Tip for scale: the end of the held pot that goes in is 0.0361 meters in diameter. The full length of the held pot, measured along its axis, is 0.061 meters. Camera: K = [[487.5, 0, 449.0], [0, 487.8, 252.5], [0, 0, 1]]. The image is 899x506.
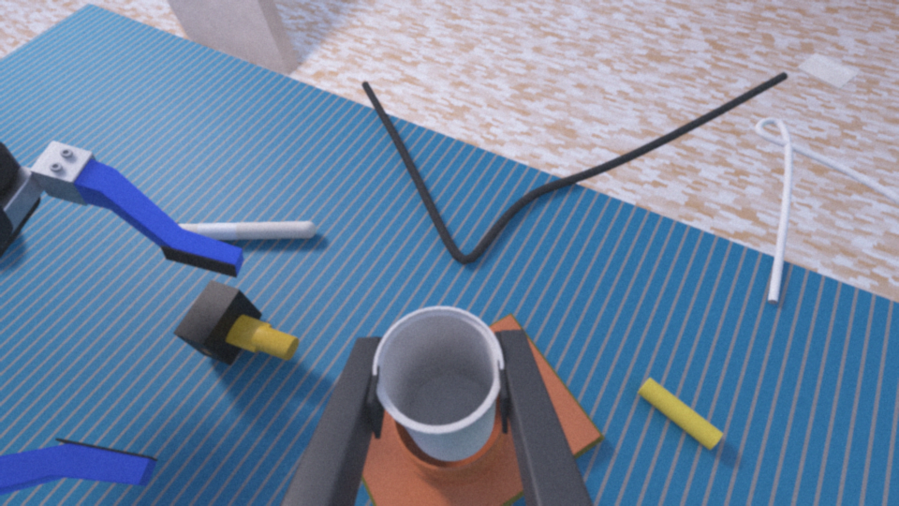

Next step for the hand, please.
It's lined up and straight, so guide it straight in.
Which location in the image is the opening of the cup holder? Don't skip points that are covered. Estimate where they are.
[448, 408]
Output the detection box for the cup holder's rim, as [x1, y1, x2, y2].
[394, 356, 503, 467]
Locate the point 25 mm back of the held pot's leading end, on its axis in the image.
[446, 397]
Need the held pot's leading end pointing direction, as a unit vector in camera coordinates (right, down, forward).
[0.07, 0.54, 0.84]
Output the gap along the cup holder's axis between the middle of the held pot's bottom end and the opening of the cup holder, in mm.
4.3 mm
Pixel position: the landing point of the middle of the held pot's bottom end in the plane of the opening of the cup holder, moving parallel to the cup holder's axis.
[451, 417]
